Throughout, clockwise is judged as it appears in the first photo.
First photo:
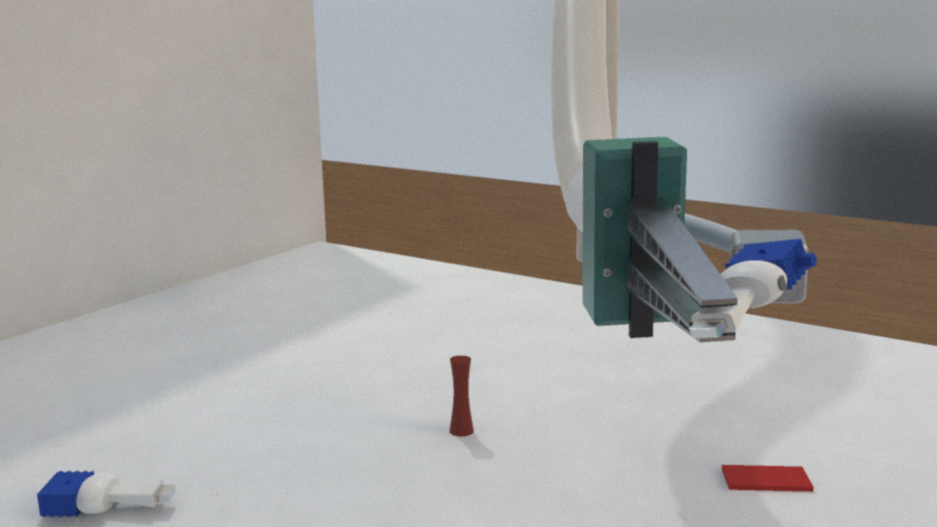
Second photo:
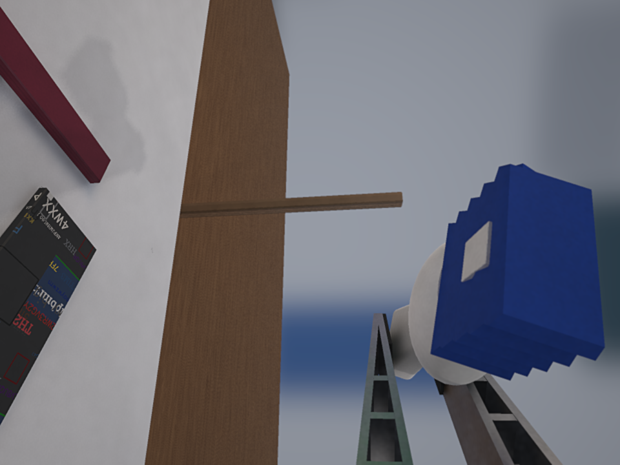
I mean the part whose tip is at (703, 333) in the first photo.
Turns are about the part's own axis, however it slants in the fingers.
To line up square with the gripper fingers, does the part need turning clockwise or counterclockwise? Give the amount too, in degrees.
Clockwise, 16°
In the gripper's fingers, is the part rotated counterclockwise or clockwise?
Counterclockwise
